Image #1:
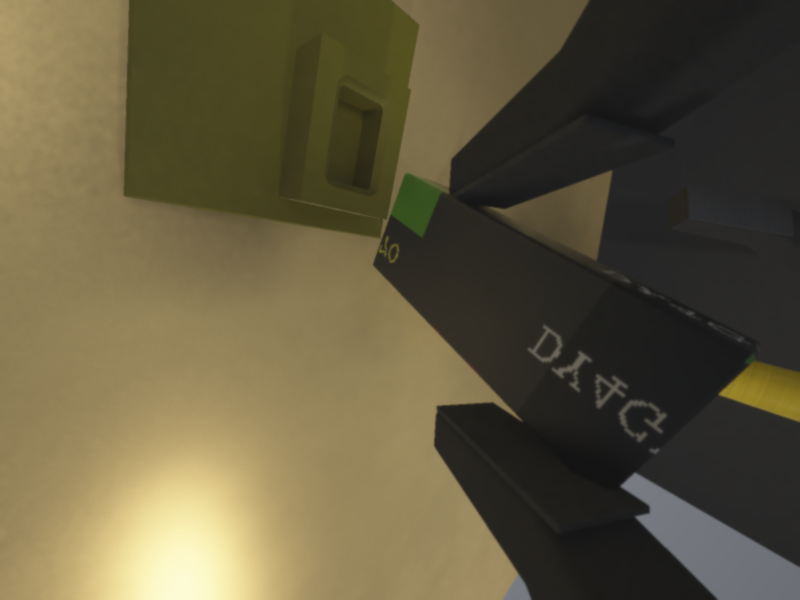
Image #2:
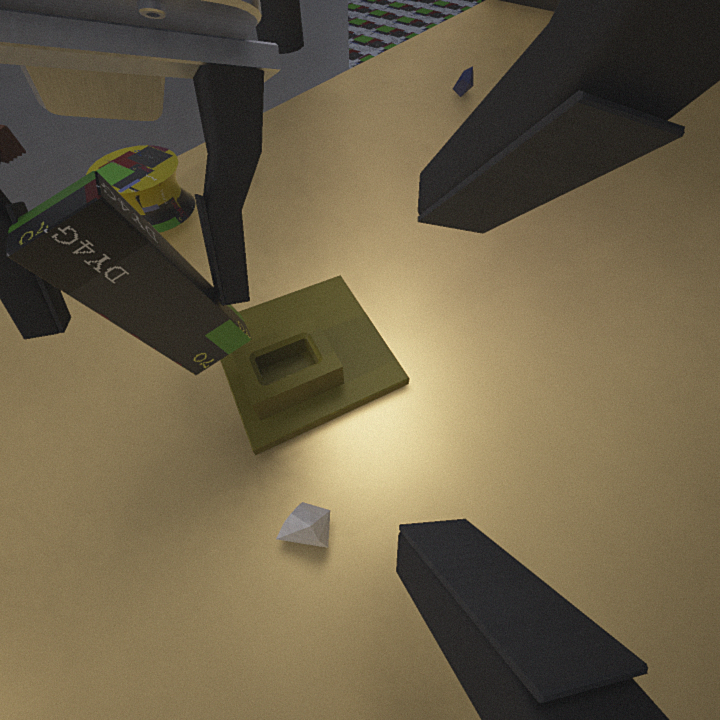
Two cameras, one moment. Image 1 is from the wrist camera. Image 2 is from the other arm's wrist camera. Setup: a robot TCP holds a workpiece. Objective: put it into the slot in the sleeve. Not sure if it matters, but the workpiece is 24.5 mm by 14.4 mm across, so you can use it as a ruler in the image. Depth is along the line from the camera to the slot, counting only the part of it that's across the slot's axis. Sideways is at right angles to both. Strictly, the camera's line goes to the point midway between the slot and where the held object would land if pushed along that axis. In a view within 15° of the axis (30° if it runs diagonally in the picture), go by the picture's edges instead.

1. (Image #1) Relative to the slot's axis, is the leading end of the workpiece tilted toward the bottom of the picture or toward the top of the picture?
Up

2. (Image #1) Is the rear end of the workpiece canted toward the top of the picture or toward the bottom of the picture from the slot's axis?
Down

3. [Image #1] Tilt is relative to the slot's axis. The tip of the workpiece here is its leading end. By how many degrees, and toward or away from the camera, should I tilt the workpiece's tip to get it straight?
8 degrees, toward the camera.

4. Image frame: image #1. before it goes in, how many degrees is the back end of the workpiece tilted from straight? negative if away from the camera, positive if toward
+8°

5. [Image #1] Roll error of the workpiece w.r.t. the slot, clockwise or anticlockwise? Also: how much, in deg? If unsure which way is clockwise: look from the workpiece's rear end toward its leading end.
1° anticlockwise

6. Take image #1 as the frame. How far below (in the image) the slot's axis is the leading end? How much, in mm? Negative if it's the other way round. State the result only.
21.9

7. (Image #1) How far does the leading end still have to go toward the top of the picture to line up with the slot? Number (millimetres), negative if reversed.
21.9
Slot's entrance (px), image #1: (359, 140)
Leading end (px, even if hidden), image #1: (409, 226)
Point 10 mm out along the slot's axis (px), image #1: (380, 138)
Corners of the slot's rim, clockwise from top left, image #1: (344, 81), (387, 105), (372, 190), (330, 178)
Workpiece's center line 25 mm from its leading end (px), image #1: (475, 274)
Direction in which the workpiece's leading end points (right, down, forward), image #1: [-0.53, -0.53, 0.66]
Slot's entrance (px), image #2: (285, 357)
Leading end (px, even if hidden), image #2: (219, 344)
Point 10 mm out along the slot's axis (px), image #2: (281, 345)
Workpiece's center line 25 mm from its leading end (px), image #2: (170, 305)
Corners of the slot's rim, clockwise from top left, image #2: (252, 355), (305, 334), (319, 359), (264, 382)
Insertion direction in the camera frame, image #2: [0.00, 0.55, 0.84]
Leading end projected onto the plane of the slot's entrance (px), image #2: (239, 380)
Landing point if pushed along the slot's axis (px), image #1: (352, 215)

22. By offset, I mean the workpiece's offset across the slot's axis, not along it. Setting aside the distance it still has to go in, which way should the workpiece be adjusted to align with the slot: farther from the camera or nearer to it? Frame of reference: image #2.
Farther
